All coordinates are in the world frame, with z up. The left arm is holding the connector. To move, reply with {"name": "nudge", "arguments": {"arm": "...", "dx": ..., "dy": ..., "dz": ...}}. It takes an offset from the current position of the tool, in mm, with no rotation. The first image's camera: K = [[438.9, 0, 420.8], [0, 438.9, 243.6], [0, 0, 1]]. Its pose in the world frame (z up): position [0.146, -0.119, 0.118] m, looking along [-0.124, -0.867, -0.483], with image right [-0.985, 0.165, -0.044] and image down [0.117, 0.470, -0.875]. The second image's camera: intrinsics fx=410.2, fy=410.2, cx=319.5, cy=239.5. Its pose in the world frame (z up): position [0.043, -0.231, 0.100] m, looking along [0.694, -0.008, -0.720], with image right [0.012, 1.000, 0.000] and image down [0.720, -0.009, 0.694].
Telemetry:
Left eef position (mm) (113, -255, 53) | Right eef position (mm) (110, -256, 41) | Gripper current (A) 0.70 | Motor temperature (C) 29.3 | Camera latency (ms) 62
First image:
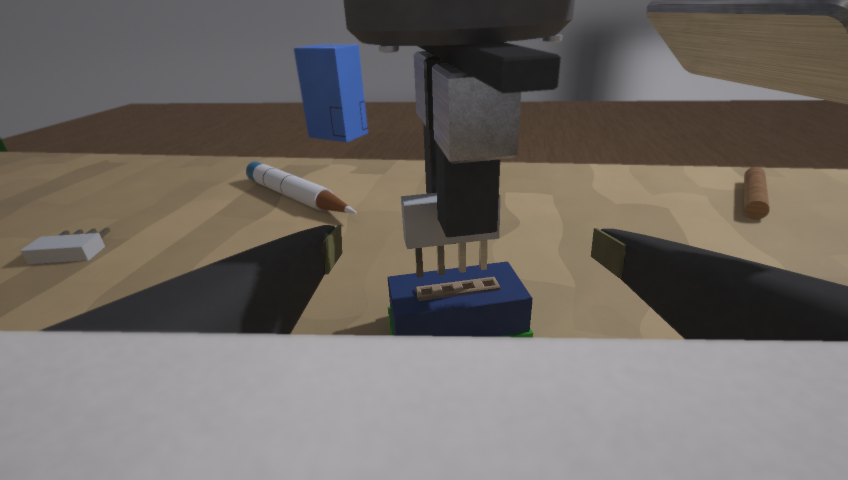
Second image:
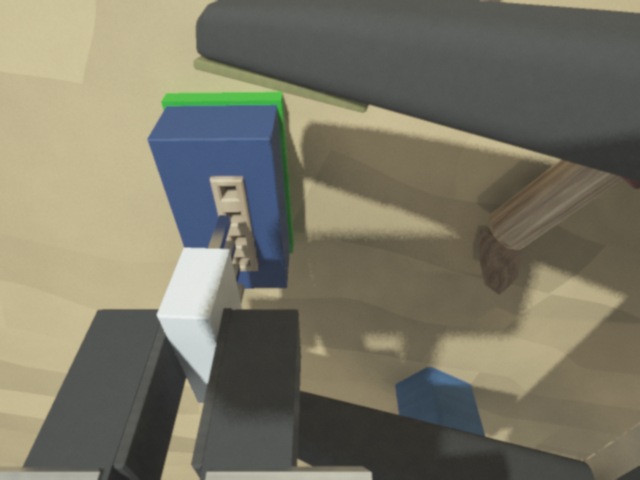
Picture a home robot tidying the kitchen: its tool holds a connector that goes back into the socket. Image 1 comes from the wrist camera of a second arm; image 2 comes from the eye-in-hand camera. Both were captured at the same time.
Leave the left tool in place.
{"name": "nudge", "arguments": {"arm": "left", "dx": 0, "dy": 0, "dz": 0}}
